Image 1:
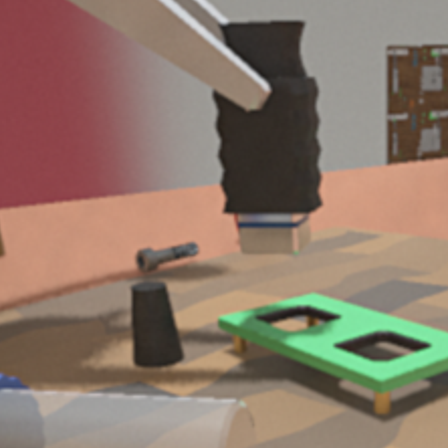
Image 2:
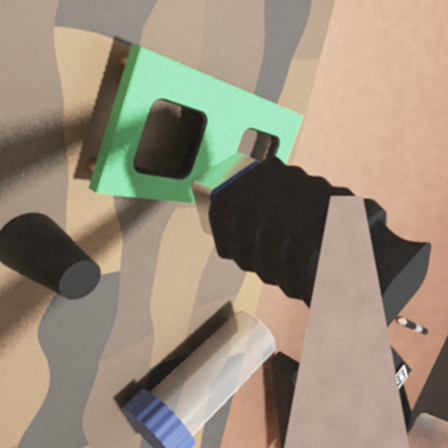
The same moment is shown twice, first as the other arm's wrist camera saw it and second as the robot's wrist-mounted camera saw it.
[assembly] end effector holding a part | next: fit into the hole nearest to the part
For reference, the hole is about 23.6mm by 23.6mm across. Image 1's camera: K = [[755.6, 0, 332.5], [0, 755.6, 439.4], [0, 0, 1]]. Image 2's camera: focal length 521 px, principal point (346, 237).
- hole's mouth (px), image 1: (298, 316)
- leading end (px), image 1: (276, 247)
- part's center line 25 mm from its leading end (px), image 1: (271, 171)
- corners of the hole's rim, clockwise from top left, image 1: (253, 317), (303, 304), (343, 316), (292, 331)
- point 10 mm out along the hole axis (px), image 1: (296, 290)
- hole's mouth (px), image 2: (172, 141)
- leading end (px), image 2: (220, 191)
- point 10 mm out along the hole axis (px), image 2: (193, 151)
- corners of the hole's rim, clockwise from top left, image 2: (155, 98), (208, 115), (187, 178), (133, 169)
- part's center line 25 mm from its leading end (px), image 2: (280, 222)
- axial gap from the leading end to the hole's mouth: 26.3 mm
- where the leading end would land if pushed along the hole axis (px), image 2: (164, 163)
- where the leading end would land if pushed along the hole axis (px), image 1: (280, 321)
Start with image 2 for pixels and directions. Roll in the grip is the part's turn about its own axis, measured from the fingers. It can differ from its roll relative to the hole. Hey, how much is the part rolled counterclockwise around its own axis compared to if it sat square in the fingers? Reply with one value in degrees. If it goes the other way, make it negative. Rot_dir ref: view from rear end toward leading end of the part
0.0
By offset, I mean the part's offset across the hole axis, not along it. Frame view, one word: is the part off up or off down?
down
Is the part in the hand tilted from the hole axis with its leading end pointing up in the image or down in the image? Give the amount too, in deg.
0.0°
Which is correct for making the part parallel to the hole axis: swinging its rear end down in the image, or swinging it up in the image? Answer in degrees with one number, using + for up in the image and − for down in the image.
0.0
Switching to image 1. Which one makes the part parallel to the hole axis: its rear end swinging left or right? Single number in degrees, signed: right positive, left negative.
0.0
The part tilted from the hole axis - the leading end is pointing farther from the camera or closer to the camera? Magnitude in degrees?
0.0°
